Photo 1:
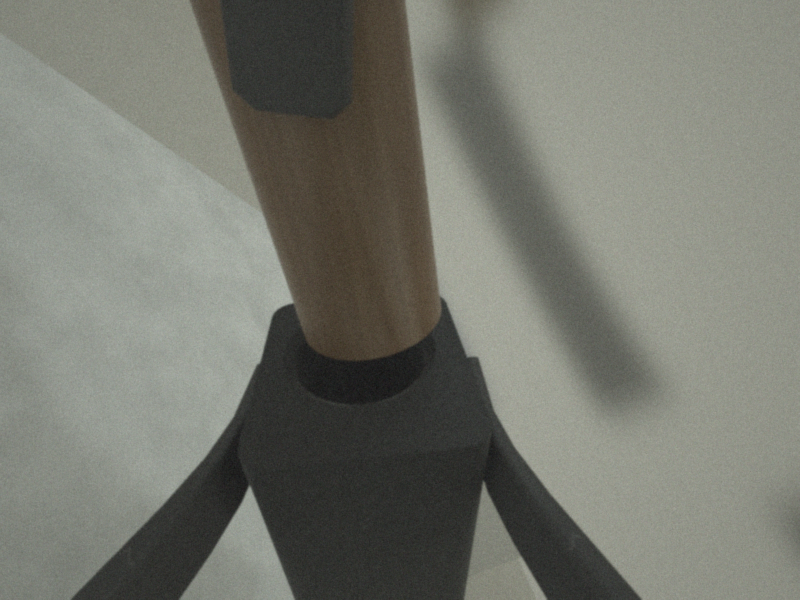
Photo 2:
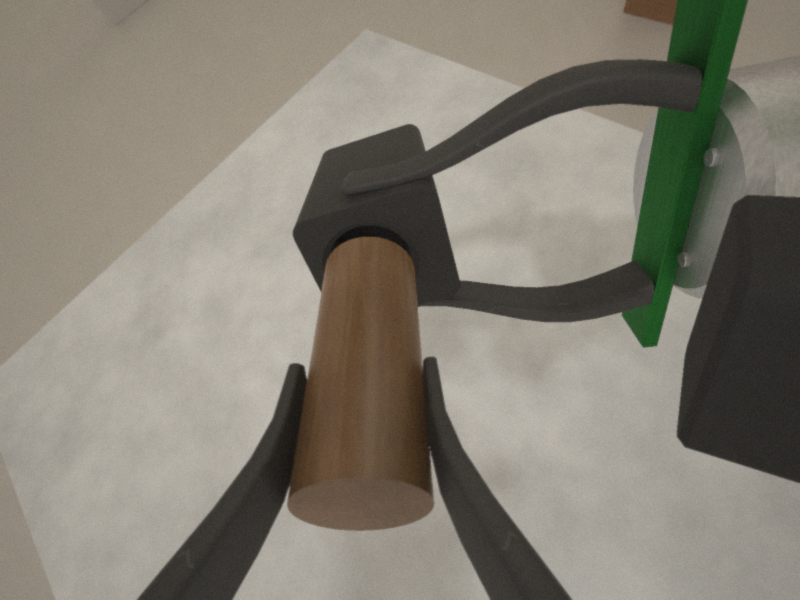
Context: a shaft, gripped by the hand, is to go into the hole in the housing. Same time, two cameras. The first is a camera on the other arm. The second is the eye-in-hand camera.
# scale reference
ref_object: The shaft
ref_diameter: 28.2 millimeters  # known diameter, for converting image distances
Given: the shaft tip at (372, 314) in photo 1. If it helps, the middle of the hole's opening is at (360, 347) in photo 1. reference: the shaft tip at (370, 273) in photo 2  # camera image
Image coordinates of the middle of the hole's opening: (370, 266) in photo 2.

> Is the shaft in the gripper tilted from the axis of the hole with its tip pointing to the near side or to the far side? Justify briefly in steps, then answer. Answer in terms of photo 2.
If it were straight, the shaft would be seen about 33° from end-on
It's seen about 40° from end-on
Its back end leans 40 - 33 = 7° to the far side, so its tip points to the near side
Final answer: near side
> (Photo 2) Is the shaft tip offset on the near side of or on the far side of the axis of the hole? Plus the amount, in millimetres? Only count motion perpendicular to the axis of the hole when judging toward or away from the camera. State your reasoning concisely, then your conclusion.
Photo 2: tip at (370, 273), hole at (370, 266)
Photo 1: tip at (372, 314), hole at (360, 347)
Let g be the gap along the axis, d the offset away from photo 2's camera, and s the offset to the right in photo 2
s ≈ -0.1 mm
In photo 2 it looks 2.1 mm out along the axis: 0.53 g + 0.85 d = 2.1
In photo 1 it looks 6.4 mm out along the axis: 0.77 g + 0.25 d - 0.59 s = 6.4
Solving: g = 9.3 mm, d = -3.3 mm
Final answer: near side, 3.3 mm
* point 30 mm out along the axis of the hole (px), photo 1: (347, 218)
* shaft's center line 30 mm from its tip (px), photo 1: (338, 166)
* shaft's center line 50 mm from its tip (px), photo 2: (365, 415)
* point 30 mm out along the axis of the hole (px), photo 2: (368, 323)
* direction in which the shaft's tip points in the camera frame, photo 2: [-0.03, -0.70, 0.72]
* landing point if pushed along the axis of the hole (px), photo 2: (371, 258)
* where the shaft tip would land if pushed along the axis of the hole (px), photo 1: (374, 349)
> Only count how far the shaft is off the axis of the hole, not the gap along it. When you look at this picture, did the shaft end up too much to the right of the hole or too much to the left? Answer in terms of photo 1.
right
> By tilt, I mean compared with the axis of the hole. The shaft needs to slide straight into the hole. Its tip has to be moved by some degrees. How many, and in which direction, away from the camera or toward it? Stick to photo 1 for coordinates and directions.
2 degrees, away from the camera.
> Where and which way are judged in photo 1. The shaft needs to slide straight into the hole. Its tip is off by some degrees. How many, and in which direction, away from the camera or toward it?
2 degrees, toward the camera.
